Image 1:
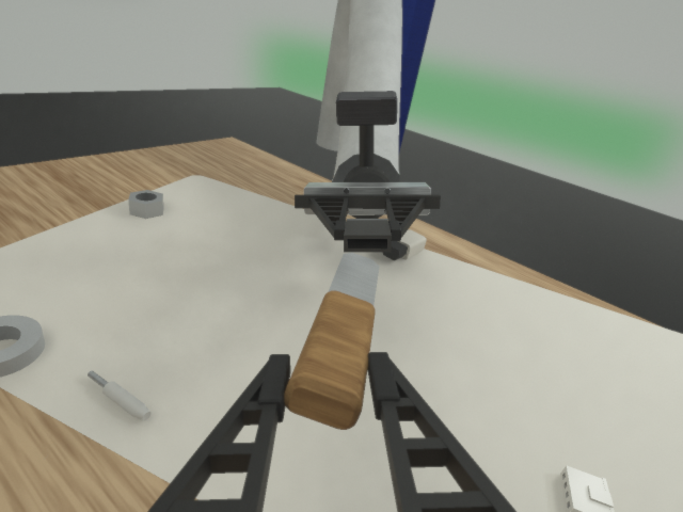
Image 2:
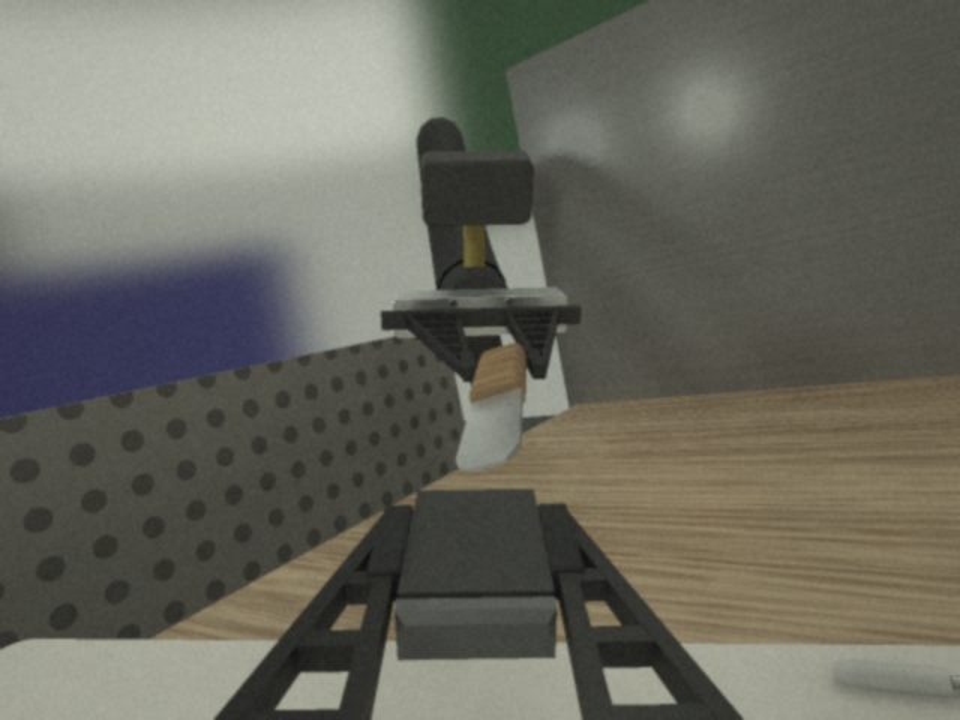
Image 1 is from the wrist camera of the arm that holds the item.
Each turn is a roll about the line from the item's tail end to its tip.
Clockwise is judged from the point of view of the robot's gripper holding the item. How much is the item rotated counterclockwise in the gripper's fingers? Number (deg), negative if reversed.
-18
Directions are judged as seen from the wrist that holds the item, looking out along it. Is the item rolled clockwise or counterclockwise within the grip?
Clockwise
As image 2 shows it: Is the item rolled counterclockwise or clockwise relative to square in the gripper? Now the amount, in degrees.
Counterclockwise, 18 degrees
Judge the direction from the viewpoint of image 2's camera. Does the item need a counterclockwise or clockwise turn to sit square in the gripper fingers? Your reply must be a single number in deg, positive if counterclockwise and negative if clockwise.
-18
